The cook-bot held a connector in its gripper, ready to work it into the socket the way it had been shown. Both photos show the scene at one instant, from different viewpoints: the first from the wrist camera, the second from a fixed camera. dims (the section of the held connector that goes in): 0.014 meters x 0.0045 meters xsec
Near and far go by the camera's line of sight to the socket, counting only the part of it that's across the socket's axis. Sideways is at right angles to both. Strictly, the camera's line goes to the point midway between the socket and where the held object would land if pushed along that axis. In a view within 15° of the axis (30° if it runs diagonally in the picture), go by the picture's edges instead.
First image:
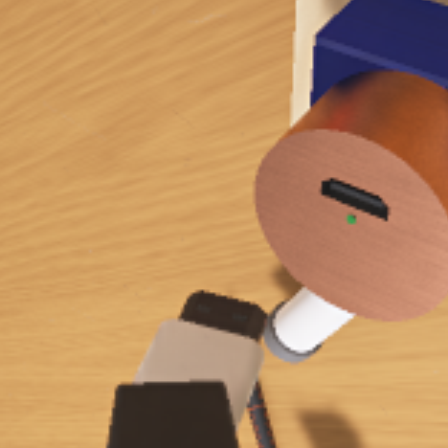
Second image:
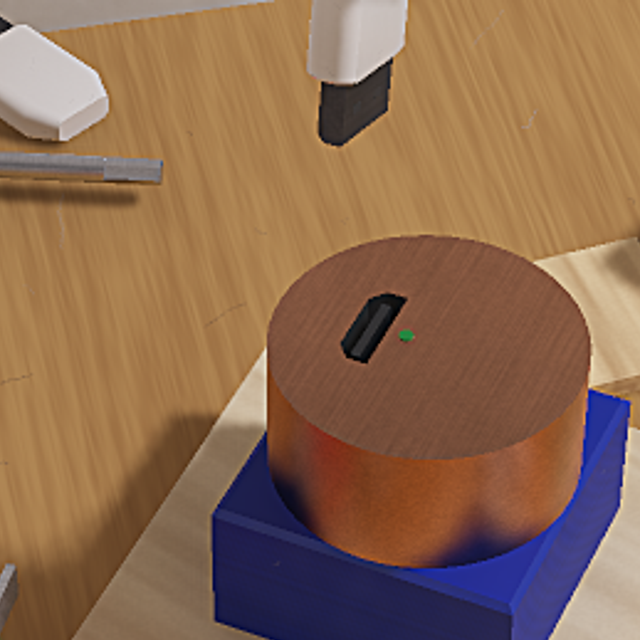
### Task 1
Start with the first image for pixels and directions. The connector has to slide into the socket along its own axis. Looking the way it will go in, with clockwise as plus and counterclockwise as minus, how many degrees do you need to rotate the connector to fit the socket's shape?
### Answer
-2.8°
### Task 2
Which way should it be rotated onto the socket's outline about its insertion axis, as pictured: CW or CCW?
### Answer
CCW
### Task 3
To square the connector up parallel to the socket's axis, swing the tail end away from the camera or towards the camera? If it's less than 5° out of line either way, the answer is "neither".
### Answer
away
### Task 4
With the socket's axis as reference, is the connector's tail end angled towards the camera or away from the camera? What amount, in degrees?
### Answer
towards, 9.7°
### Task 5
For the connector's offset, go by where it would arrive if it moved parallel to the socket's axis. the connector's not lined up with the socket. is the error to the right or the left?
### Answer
to the left
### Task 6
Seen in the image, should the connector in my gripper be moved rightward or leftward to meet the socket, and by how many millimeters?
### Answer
Rightward, 4.2 mm
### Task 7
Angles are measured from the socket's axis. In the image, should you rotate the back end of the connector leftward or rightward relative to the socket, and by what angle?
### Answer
Leftward, 13.5°
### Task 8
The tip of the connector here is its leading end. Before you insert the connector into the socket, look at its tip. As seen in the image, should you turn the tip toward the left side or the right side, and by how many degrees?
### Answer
The right side, 13.5 degrees
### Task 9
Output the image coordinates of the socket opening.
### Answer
x=354, y=197
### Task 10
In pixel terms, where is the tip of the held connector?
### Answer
x=228, y=305
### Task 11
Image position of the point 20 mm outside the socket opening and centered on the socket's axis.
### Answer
x=299, y=260
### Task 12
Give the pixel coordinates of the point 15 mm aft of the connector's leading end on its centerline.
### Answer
x=201, y=368
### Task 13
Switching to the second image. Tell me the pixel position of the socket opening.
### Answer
x=370, y=325
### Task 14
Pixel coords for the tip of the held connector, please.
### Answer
x=348, y=126
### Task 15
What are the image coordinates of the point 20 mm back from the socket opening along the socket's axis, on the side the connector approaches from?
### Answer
x=373, y=216
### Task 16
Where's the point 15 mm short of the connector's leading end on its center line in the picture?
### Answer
x=359, y=17
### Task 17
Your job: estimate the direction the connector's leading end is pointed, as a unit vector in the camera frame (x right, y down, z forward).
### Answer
[-0.07, 0.83, 0.55]
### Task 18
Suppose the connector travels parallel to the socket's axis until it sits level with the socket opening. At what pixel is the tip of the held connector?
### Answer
x=346, y=337
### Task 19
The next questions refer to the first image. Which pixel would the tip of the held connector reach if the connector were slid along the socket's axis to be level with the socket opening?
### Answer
x=338, y=181
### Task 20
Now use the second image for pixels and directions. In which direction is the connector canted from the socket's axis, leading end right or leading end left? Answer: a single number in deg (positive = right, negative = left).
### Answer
-4.2
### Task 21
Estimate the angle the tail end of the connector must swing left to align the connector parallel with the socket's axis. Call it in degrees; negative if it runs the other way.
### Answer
4.2
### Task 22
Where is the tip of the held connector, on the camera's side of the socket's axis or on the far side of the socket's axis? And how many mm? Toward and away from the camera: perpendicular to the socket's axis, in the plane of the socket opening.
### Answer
camera's side, 2.5 mm
